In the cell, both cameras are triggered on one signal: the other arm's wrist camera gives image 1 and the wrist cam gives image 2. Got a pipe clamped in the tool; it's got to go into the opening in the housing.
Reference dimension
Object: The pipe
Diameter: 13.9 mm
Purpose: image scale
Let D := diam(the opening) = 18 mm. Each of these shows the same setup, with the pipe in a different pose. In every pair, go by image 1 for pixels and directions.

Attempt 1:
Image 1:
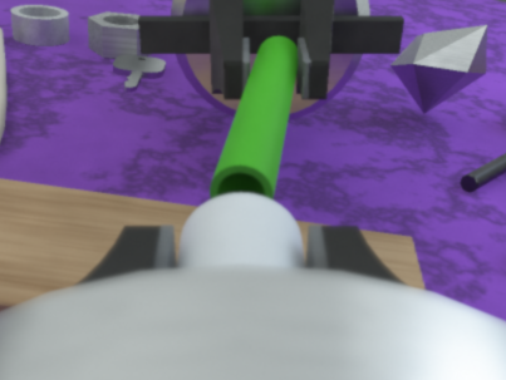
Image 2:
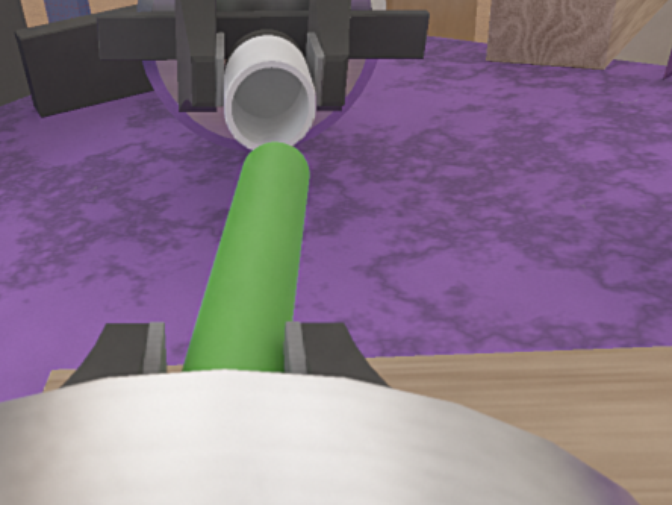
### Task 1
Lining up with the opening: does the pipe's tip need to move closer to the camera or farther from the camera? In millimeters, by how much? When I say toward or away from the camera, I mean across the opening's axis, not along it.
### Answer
Closer, 5 mm
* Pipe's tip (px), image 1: (241, 194)
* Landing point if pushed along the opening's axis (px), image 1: (241, 269)

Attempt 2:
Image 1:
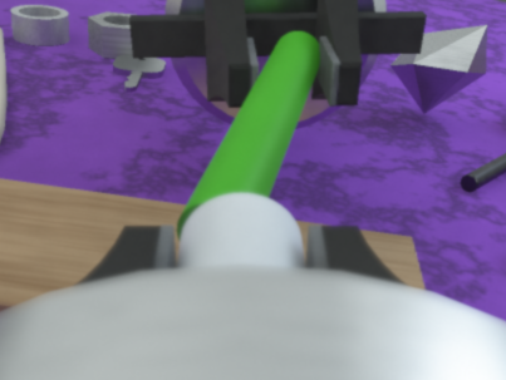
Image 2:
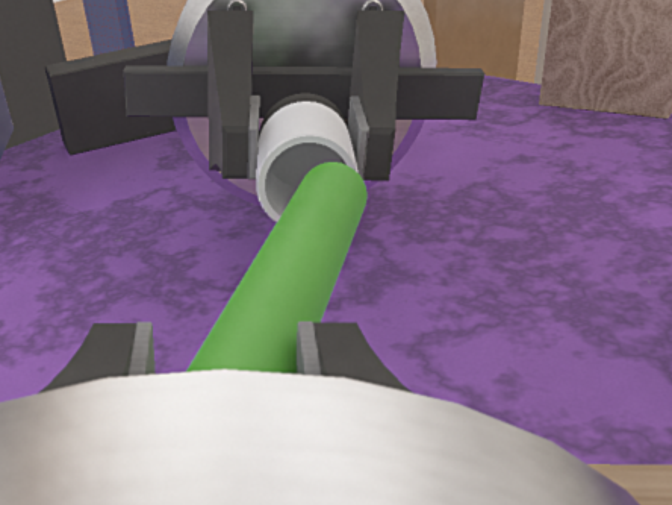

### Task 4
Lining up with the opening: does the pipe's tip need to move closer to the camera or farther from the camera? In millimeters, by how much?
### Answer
Closer, 1 mm
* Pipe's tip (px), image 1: (213, 236)
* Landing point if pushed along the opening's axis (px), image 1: (212, 248)

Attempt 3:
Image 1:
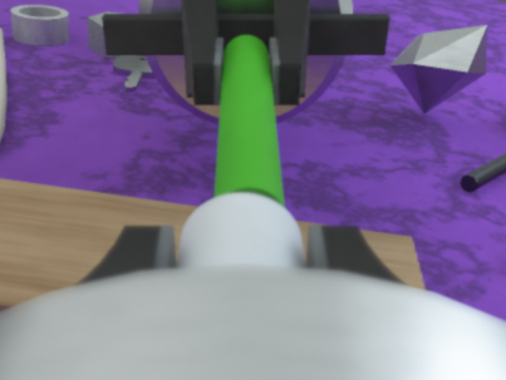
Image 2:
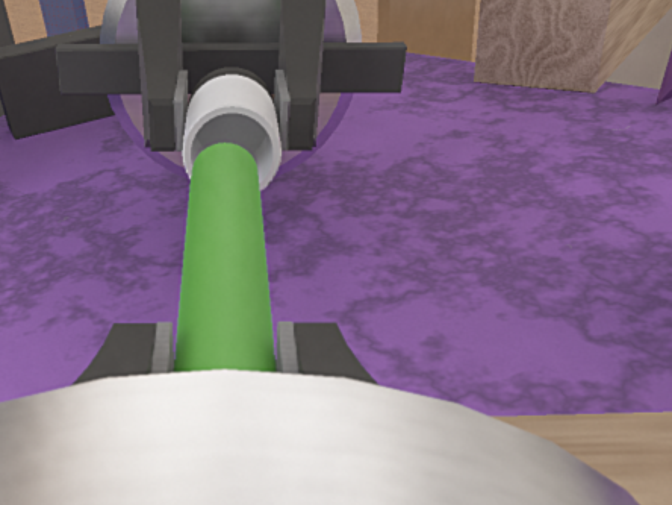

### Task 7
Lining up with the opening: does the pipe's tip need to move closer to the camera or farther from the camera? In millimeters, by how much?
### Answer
Closer, 1 mm
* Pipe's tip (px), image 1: (249, 220)
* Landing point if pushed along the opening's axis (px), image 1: (249, 249)

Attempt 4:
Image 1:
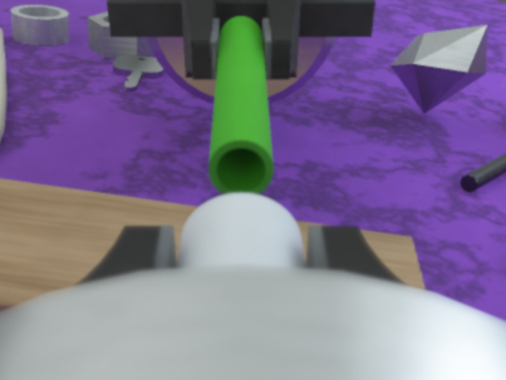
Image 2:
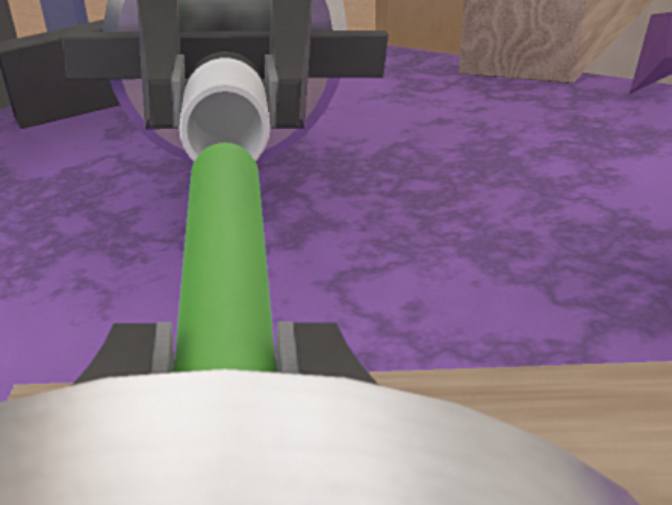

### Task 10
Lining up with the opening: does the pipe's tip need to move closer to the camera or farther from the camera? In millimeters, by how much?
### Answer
0 mm
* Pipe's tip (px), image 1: (241, 170)
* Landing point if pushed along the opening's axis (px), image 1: (241, 245)

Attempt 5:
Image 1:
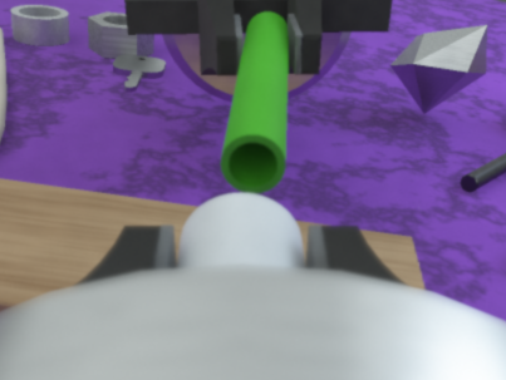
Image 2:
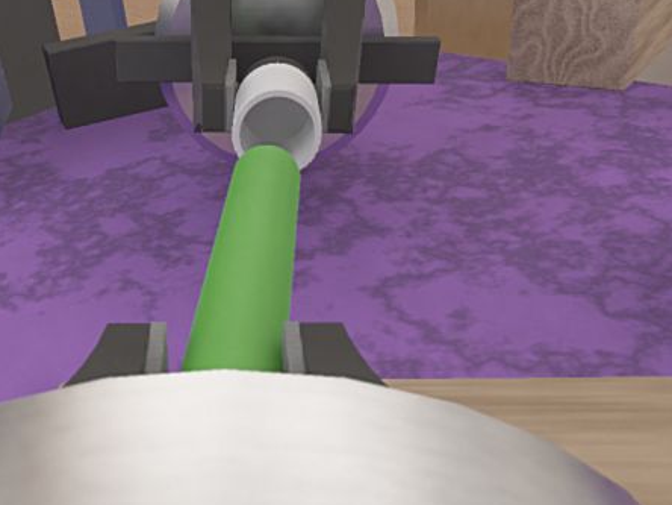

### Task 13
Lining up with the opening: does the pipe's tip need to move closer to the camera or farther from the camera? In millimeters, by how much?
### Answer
Farther, 1 mm
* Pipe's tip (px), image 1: (253, 165)
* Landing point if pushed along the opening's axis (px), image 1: (255, 241)
